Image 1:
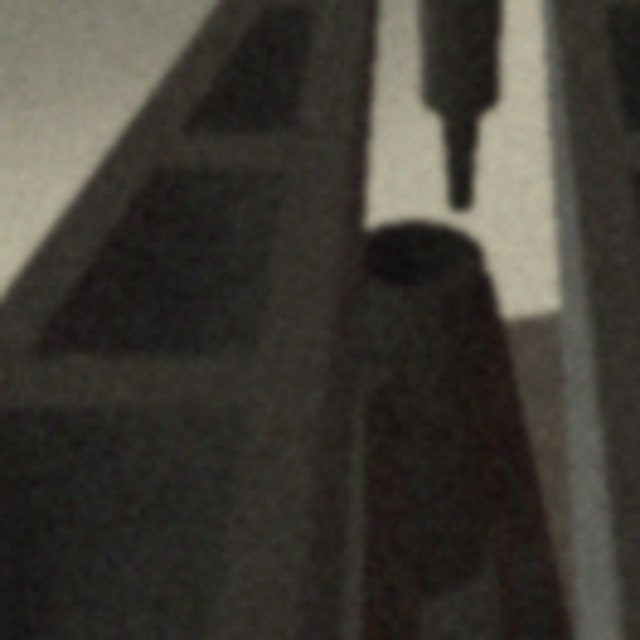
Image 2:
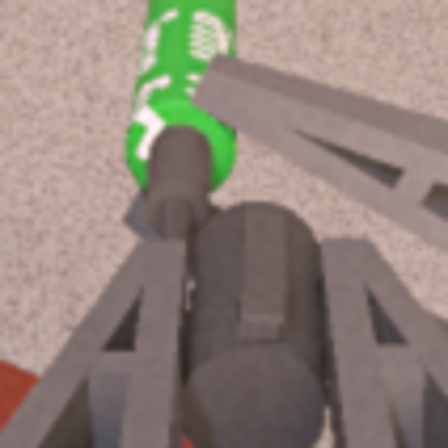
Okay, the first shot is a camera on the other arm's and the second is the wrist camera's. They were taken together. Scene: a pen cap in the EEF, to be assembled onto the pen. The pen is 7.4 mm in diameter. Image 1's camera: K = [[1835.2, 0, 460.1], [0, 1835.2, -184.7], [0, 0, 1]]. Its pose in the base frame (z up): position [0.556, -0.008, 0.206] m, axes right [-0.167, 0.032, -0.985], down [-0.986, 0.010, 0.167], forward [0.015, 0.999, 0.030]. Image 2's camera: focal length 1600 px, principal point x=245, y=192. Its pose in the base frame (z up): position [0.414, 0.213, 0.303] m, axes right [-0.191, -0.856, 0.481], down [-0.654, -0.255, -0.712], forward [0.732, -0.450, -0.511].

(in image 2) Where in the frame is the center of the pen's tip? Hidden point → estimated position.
x=172, y=253
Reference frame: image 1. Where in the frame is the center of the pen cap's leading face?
x=412, y=255
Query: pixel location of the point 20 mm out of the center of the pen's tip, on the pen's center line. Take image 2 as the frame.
x=163, y=357
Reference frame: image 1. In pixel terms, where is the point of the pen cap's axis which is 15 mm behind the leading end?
x=414, y=412
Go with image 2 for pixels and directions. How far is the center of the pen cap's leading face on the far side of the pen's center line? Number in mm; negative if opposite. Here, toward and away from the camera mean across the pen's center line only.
-0.3
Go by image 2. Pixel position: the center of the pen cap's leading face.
x=257, y=254
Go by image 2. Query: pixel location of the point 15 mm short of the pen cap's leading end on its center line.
x=255, y=329
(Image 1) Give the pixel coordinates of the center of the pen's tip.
x=460, y=207
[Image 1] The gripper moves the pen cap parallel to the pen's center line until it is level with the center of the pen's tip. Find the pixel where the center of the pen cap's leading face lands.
x=412, y=252
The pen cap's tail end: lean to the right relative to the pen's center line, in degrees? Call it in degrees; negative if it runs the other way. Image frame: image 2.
-1
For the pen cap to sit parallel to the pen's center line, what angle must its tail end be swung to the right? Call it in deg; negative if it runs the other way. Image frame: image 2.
1
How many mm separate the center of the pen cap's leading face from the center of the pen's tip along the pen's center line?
0.3 mm
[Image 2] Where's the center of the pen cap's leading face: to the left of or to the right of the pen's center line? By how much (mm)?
Right, 8.3 mm
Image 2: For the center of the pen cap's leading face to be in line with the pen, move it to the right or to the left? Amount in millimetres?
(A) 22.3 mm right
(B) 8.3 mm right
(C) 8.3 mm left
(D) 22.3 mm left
C
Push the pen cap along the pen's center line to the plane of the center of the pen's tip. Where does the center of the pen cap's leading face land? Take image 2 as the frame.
x=257, y=253
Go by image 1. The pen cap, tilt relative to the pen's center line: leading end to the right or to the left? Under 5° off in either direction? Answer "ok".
ok
